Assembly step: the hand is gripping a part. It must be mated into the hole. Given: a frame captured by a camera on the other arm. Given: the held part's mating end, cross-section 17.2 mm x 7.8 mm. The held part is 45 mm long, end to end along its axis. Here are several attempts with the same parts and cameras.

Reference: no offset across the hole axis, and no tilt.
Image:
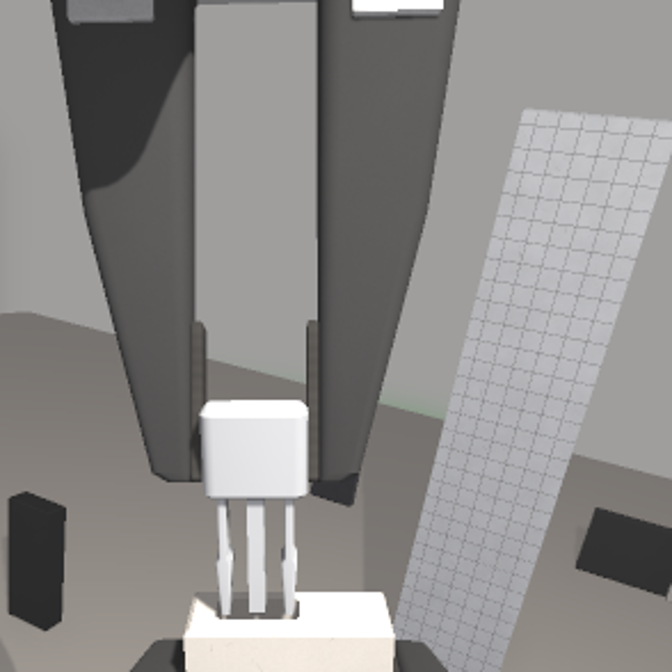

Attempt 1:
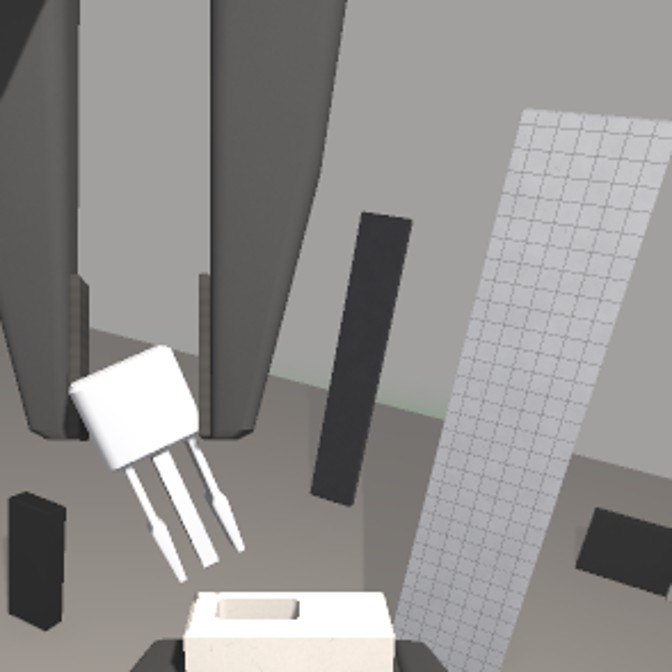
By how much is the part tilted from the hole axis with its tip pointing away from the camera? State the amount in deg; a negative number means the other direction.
-1

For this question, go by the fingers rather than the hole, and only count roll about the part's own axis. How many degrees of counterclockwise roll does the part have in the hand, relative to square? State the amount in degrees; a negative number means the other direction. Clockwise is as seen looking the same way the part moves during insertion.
21
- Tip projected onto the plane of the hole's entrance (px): (211, 608)
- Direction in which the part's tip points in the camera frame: [0.37, 0.87, 0.32]

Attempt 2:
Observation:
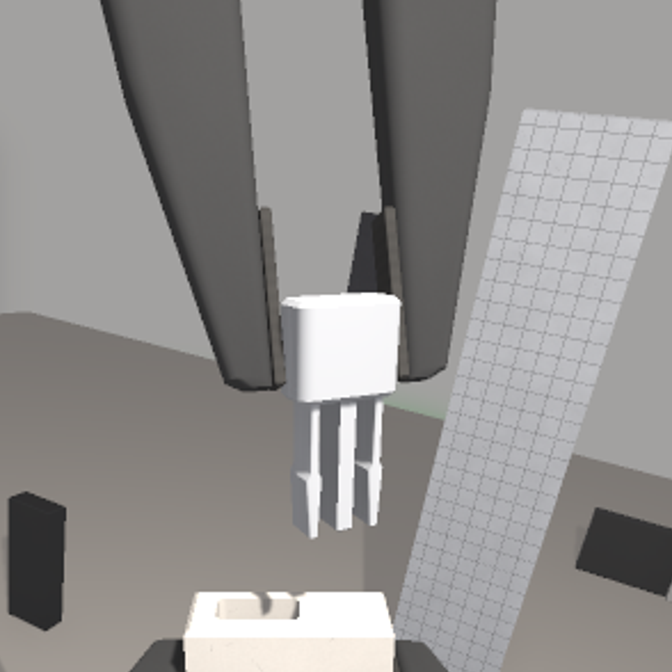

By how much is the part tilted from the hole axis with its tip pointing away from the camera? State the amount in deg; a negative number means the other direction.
1

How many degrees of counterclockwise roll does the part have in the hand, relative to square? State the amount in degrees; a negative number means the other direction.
12
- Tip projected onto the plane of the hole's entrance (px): (332, 616)
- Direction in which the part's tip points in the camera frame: [0.01, 0.93, 0.36]
